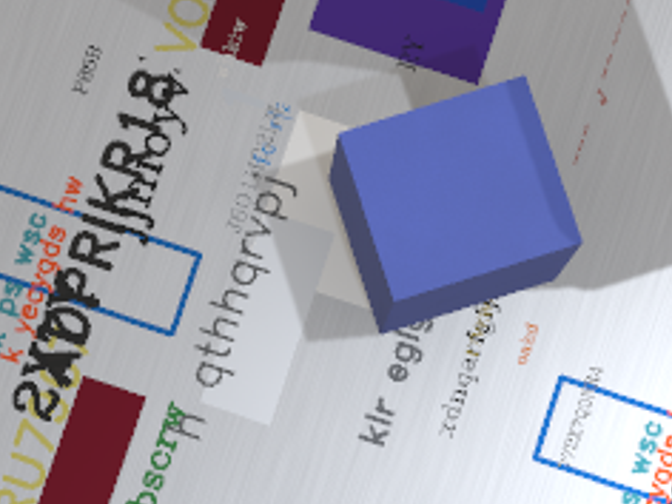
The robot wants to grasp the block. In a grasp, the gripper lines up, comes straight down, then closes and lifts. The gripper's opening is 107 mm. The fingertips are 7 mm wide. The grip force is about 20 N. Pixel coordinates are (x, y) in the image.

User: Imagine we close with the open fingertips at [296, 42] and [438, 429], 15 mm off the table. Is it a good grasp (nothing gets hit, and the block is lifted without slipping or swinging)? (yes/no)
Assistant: yes
